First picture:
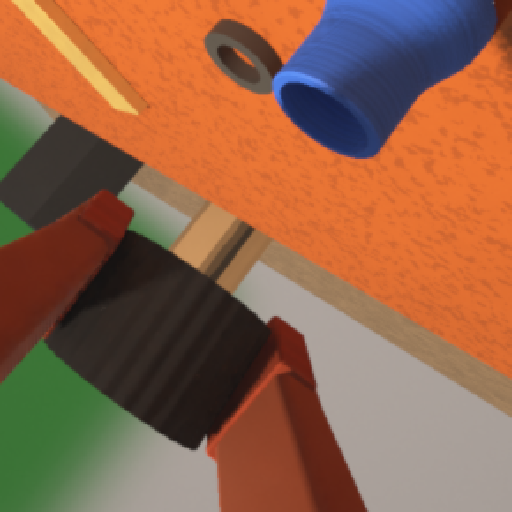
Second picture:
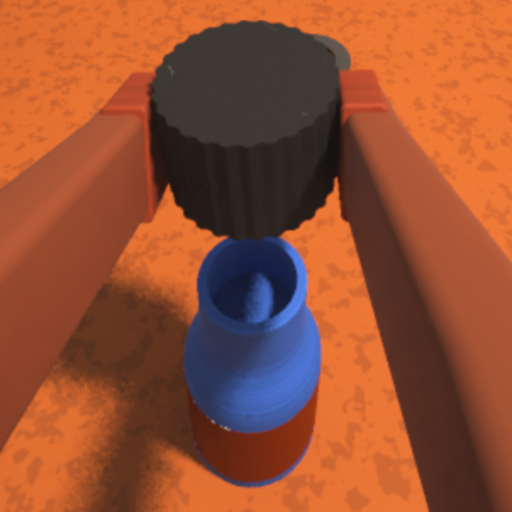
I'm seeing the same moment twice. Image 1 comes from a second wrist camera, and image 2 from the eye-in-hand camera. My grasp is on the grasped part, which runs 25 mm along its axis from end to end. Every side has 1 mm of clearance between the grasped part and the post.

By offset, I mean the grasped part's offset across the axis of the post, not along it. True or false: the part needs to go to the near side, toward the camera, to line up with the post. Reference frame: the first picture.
False
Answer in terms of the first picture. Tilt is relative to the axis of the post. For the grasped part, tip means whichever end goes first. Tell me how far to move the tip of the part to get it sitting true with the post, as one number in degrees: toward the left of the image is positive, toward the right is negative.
-3°
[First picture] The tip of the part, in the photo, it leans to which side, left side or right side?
left
